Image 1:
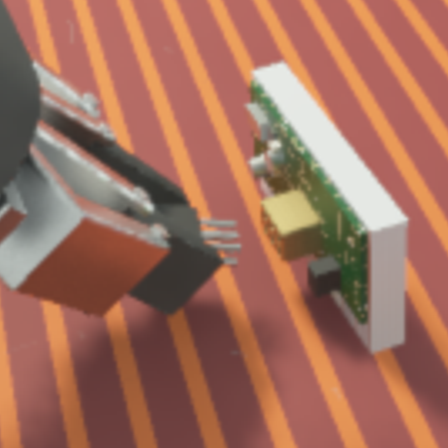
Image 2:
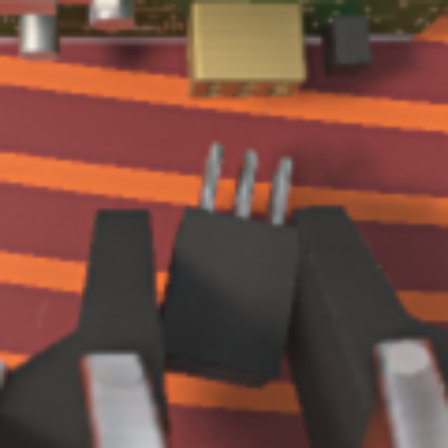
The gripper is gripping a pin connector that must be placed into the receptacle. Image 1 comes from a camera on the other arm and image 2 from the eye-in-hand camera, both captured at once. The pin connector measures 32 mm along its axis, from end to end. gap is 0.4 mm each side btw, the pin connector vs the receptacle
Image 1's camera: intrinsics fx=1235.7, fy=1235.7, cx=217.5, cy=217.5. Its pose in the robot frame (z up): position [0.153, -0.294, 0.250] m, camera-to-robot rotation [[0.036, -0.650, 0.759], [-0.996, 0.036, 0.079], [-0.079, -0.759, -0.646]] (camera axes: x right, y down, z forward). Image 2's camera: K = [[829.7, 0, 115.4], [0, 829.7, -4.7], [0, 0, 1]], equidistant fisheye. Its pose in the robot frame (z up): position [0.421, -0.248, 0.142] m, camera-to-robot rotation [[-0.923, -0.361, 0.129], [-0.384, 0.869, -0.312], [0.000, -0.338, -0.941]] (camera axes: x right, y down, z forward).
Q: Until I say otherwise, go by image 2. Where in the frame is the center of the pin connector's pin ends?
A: (248, 161)
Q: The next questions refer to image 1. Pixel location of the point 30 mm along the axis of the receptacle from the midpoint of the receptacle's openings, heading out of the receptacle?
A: (170, 263)
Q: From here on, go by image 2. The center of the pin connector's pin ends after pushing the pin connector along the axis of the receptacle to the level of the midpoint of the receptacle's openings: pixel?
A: (245, 90)
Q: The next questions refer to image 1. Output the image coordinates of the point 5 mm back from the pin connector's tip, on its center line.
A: (218, 242)
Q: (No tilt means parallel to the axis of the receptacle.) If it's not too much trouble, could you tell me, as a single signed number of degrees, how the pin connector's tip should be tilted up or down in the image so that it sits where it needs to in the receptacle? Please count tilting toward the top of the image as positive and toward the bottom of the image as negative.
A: +20°
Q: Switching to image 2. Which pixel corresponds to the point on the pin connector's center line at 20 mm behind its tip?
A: (226, 291)
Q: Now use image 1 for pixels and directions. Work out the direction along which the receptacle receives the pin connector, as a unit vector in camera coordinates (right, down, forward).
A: [0.93, -0.28, 0.22]
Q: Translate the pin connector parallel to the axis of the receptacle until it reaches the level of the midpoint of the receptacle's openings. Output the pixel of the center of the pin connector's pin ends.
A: (271, 232)
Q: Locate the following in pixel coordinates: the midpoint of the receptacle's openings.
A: (271, 232)
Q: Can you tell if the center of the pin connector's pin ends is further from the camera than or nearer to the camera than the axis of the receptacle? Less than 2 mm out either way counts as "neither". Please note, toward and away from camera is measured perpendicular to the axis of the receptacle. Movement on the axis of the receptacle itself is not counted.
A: neither
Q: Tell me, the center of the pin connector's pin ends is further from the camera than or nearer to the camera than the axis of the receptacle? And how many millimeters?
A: 0.0 mm
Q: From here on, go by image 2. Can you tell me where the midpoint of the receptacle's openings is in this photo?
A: (245, 90)
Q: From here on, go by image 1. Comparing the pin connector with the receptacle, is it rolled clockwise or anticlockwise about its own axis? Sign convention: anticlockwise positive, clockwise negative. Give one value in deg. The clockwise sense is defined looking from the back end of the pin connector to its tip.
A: -1
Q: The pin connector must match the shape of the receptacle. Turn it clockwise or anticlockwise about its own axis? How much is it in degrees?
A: 1° anticlockwise
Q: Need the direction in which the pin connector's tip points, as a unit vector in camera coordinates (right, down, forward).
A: [0.97, 0.07, 0.22]
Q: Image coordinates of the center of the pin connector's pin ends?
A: (235, 243)
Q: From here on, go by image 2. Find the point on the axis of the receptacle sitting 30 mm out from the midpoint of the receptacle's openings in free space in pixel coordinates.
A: (252, 292)
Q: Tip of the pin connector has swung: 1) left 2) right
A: 2
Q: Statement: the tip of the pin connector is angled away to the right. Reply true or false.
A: true
